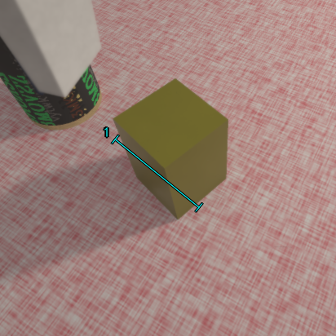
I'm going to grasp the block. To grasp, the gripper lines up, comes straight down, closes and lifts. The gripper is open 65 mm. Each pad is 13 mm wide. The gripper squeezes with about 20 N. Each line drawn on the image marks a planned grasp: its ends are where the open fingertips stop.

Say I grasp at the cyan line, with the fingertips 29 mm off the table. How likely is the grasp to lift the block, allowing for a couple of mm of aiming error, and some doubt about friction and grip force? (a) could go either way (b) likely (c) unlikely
b
